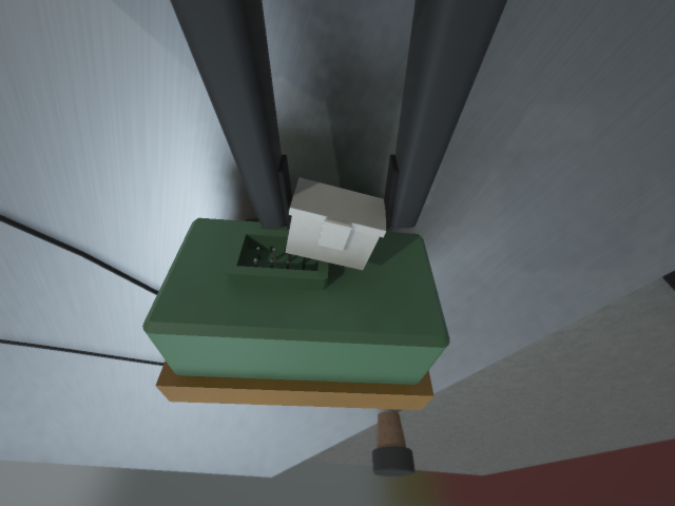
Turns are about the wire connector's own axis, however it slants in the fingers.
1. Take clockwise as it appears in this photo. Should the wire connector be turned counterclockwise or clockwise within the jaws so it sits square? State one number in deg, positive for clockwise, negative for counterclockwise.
-5
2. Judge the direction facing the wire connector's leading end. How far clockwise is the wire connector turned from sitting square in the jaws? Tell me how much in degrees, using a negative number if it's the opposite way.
-5
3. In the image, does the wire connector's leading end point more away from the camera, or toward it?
away
